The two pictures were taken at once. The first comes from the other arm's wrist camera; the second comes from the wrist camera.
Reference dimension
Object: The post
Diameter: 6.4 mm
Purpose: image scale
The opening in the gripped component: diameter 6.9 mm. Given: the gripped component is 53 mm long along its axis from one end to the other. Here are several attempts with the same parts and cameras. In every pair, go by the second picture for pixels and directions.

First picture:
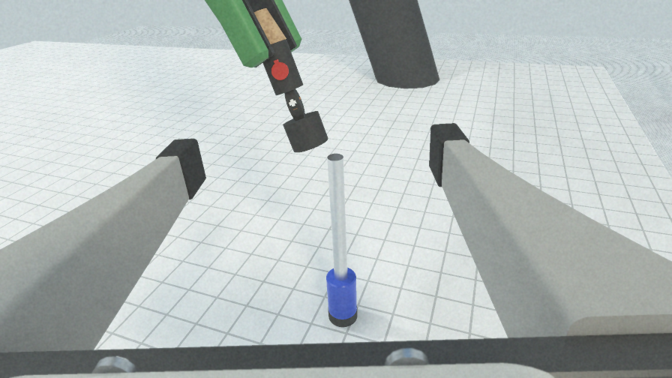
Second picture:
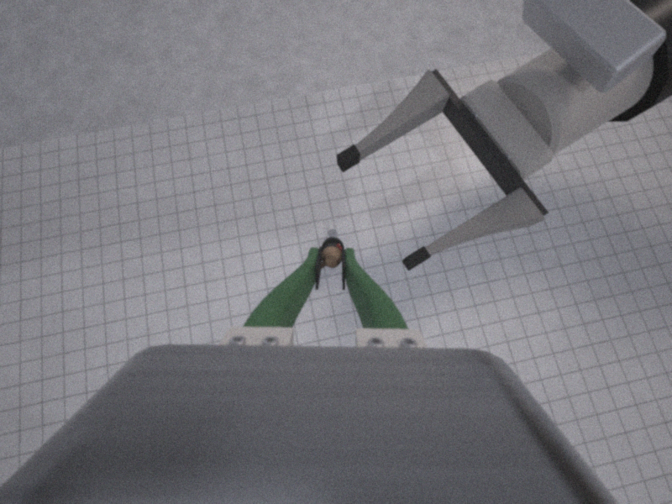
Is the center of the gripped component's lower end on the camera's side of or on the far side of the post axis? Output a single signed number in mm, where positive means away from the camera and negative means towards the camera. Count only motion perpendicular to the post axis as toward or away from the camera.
-11.1
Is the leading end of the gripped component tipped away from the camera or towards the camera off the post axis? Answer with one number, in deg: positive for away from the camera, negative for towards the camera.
21
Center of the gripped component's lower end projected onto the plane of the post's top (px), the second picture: (332, 248)
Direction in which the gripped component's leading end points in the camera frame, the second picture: [0.01, -0.14, 0.99]

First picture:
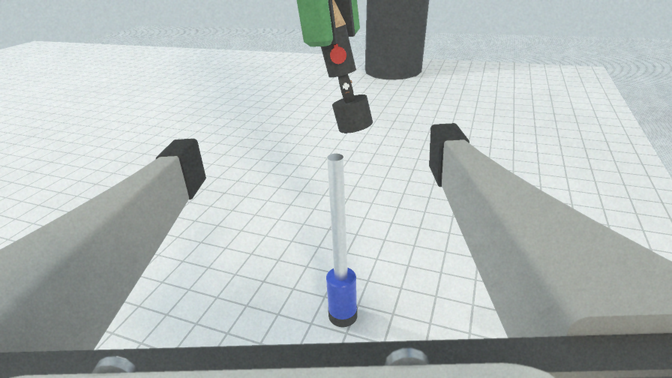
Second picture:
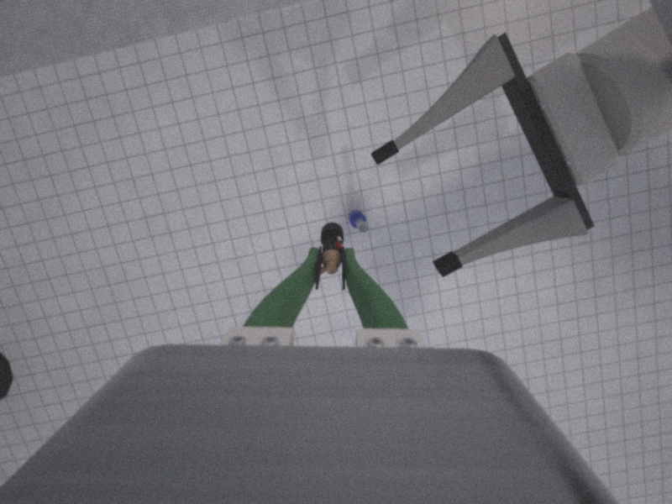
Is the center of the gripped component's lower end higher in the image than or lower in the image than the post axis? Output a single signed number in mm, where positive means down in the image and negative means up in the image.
2.6
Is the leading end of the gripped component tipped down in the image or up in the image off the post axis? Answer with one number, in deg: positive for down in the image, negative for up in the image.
-14
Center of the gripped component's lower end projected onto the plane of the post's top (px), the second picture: (332, 231)
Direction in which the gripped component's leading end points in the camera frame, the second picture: [0.00, -0.42, 0.91]

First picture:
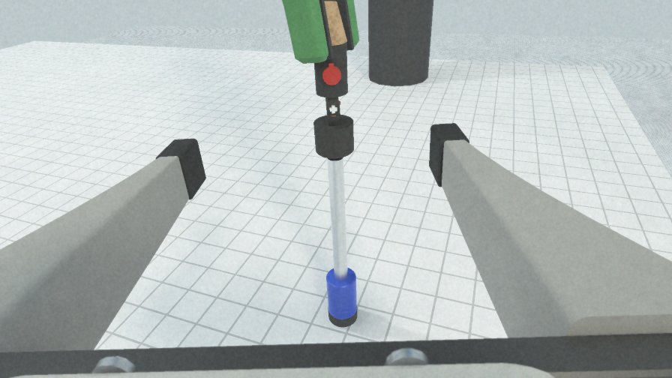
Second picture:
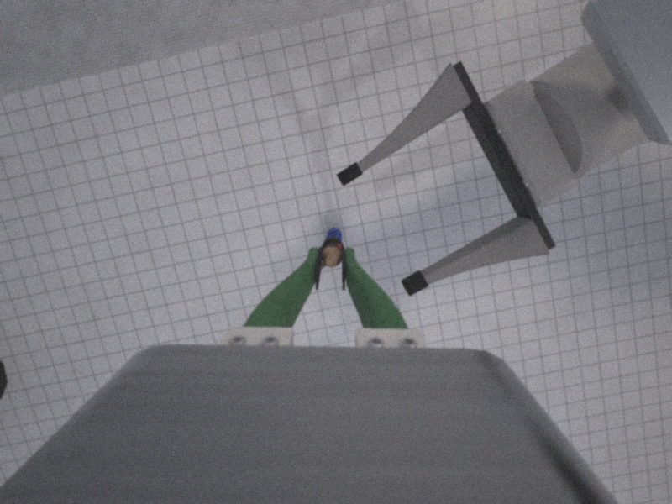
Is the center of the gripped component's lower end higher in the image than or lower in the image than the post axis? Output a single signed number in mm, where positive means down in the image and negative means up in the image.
0.0
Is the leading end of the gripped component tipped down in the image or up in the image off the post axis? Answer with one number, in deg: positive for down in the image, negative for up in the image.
0
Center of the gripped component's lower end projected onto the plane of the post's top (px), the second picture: (332, 247)
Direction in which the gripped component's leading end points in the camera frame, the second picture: [0.01, -0.14, 0.99]

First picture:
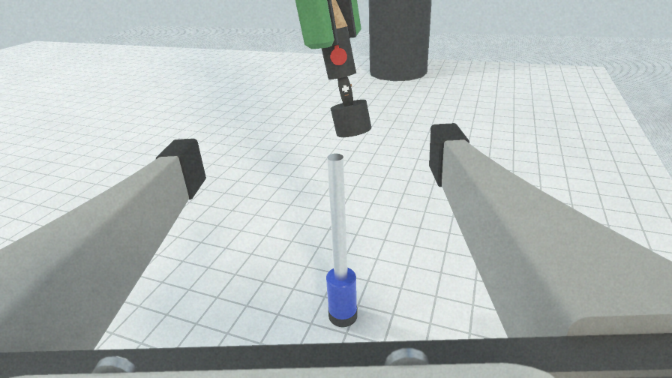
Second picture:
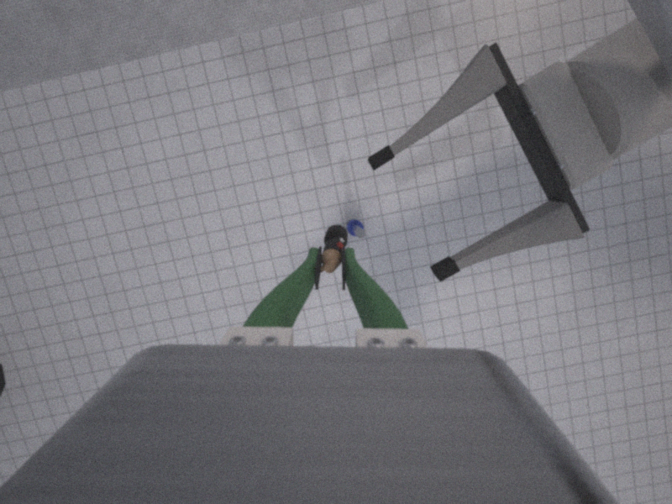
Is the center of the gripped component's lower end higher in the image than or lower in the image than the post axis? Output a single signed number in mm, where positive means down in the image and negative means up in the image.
0.7
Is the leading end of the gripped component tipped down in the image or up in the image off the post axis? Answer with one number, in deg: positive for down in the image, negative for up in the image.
-15
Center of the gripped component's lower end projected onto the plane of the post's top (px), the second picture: (336, 234)
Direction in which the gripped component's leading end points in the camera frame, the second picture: [0.08, -0.37, 0.92]
